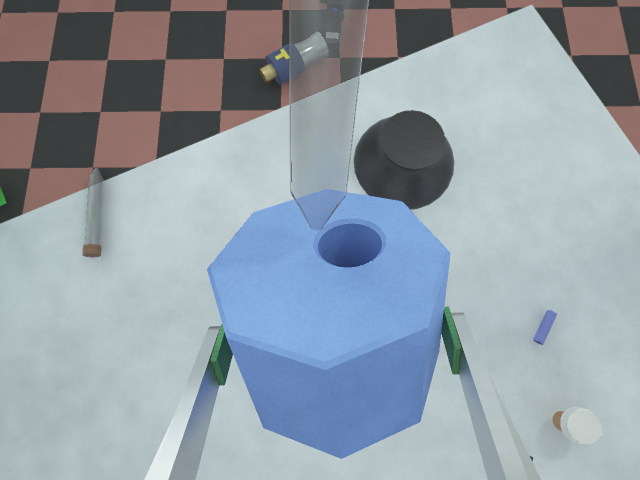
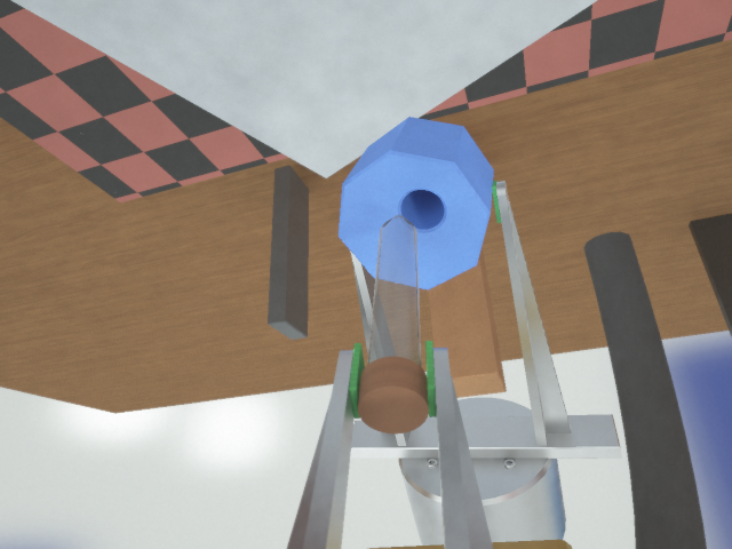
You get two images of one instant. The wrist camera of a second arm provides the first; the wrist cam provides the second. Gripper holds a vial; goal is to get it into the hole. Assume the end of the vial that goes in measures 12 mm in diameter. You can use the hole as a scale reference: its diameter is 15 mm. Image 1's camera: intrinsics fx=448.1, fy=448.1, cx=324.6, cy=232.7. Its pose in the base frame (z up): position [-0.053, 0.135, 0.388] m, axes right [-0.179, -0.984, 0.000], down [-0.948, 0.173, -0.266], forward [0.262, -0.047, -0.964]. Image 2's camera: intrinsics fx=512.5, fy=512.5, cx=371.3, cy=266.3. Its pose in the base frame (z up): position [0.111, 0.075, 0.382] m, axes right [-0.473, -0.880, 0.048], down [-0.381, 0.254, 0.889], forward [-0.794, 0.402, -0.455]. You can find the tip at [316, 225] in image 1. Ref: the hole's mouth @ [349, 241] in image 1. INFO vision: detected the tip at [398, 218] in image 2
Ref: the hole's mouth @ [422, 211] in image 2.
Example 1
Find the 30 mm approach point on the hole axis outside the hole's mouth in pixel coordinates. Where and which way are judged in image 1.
[339, 123]
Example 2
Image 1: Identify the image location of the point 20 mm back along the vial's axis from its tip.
[320, 152]
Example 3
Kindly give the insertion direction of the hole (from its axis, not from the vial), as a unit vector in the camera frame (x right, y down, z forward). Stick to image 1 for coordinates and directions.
[0.10, 0.75, 0.65]
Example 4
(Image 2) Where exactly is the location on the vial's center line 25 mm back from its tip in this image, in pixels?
[397, 258]
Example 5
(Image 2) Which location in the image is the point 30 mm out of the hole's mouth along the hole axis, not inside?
[407, 256]
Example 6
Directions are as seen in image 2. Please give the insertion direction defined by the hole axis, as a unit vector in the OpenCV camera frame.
[0.22, -0.53, 0.82]
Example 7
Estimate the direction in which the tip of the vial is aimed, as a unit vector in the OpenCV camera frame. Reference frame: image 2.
[0.06, -0.56, 0.83]
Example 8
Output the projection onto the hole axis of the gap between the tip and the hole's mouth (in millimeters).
5
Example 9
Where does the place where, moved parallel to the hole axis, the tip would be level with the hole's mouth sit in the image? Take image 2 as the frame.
[401, 212]
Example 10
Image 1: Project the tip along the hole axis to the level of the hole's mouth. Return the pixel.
[318, 241]
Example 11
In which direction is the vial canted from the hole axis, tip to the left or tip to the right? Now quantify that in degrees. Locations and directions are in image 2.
10 deg left
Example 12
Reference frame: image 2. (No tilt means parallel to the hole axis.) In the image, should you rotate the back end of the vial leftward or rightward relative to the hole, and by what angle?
Leftward, 10°
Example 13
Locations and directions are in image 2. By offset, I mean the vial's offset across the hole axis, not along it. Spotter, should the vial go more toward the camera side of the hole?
Yes
